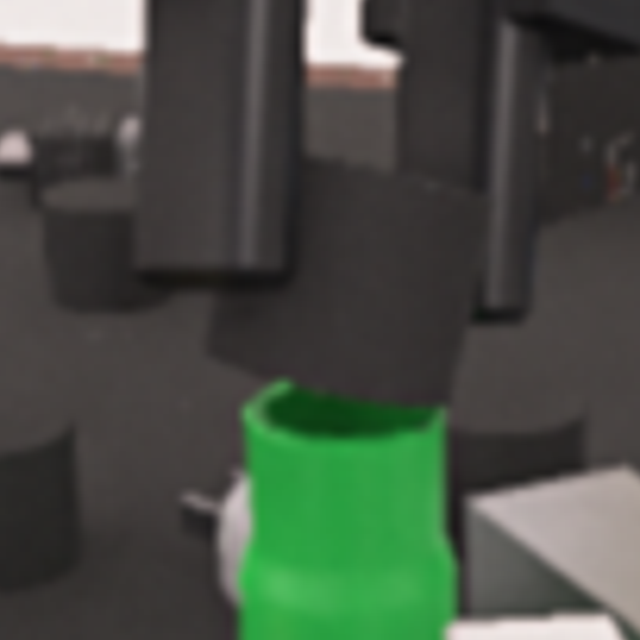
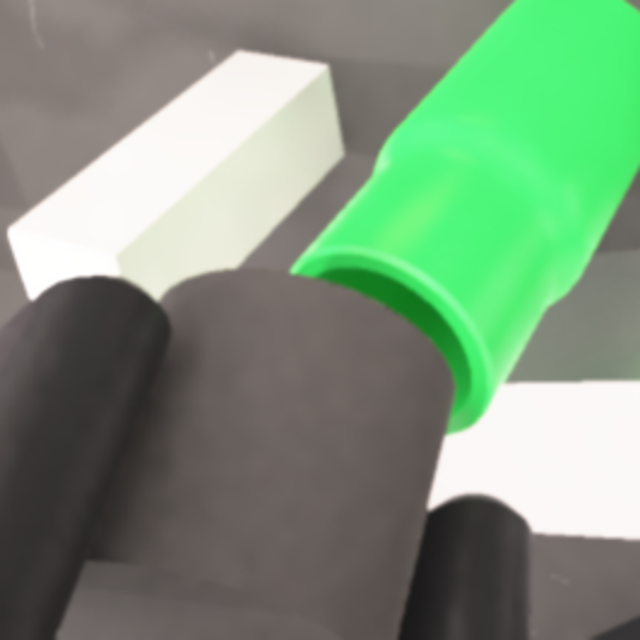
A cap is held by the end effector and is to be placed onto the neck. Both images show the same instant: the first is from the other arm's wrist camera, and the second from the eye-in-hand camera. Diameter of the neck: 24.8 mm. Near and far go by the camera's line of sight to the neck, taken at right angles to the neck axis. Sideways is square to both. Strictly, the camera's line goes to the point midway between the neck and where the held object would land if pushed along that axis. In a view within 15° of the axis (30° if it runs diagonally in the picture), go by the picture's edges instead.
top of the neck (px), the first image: [344, 407]
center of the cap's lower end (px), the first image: [326, 376]
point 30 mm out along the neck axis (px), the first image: [340, 167]
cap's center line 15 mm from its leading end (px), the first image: [352, 253]
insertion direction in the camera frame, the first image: [-0.01, 0.88, 0.47]
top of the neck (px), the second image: [383, 347]
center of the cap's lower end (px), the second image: [304, 358]
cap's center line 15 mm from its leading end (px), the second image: [246, 516]
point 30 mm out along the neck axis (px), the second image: [188, 620]
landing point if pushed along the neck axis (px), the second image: [338, 316]
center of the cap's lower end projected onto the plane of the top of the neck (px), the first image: [327, 423]

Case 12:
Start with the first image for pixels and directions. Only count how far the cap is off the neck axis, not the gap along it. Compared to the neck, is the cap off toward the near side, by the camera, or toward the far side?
Toward the near side, 5.2 mm.

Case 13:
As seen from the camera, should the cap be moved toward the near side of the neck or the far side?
far

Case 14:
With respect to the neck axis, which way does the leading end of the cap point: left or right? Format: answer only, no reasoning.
left

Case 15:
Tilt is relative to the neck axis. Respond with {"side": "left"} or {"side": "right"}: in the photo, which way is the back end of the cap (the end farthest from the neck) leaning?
{"side": "right"}

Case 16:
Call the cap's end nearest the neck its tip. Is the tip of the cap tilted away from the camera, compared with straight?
No

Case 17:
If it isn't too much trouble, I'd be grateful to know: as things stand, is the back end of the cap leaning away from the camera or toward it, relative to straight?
Away

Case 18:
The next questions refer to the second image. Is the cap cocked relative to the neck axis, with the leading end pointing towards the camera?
yes

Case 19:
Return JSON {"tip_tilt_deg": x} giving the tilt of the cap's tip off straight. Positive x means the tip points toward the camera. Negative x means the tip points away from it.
{"tip_tilt_deg": 5}
